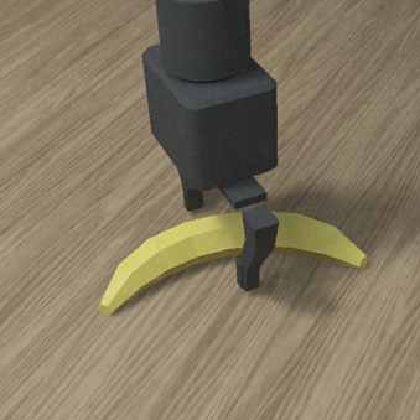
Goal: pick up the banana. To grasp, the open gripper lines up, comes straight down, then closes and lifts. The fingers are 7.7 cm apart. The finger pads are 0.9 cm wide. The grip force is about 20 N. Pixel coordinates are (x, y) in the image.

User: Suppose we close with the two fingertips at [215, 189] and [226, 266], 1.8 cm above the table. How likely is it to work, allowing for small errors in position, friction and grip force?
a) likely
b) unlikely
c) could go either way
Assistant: c
